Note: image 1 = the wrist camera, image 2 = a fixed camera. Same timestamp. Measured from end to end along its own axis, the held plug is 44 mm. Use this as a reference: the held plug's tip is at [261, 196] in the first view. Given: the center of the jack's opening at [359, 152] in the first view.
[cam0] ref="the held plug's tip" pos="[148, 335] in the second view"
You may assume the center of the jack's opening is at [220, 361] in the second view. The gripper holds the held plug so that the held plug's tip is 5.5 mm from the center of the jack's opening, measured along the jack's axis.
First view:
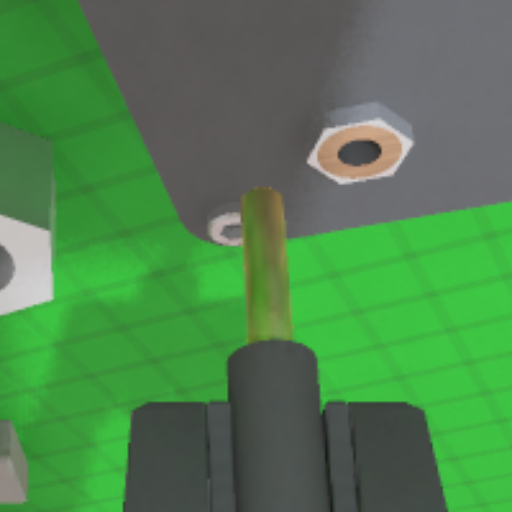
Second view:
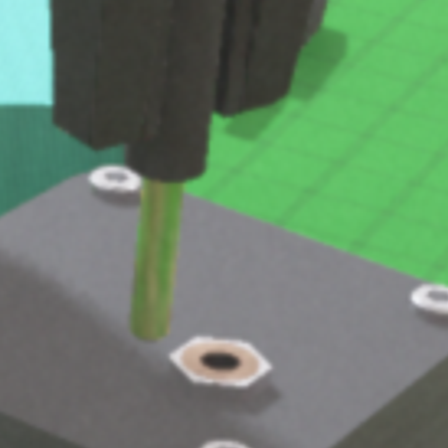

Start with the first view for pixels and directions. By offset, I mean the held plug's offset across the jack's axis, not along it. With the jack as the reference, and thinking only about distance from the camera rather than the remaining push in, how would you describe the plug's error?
Closer to the camera than the target
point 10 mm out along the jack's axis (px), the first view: [368, 238]
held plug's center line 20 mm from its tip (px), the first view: [273, 382]
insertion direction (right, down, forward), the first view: [0.00, -0.86, 0.51]
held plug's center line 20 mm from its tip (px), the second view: [167, 145]
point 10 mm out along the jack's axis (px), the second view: [231, 272]
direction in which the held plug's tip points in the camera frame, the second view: [-0.09, 0.84, 0.54]
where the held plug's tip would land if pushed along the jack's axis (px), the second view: [143, 384]
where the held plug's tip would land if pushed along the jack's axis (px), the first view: [258, 149]
